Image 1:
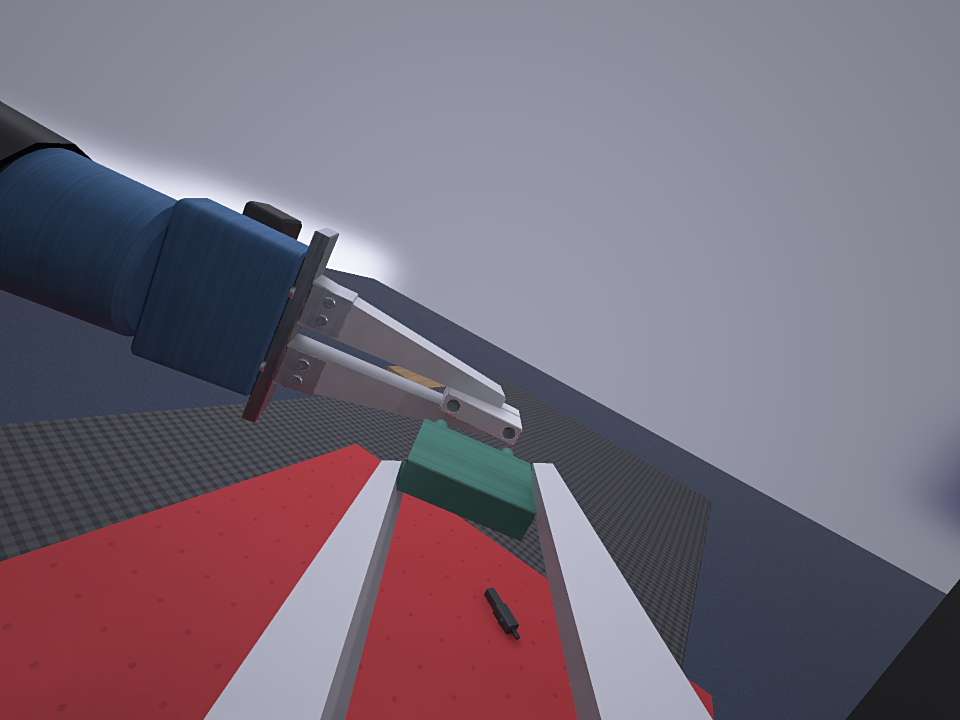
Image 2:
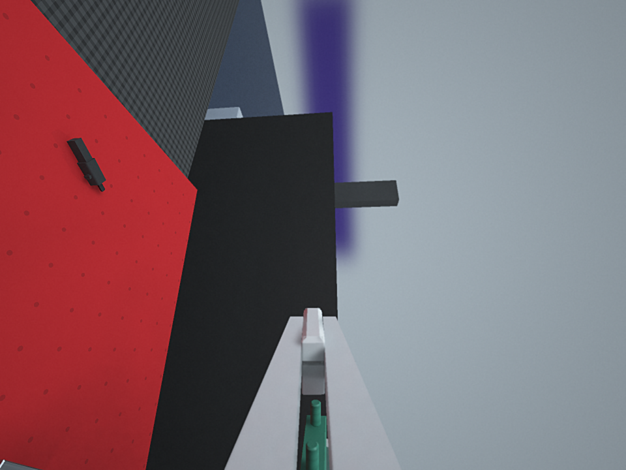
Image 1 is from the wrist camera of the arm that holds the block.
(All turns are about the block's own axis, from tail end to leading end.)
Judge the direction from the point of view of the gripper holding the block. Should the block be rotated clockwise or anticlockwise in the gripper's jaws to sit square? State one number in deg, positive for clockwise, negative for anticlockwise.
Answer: -22
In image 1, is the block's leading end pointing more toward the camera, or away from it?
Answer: Away
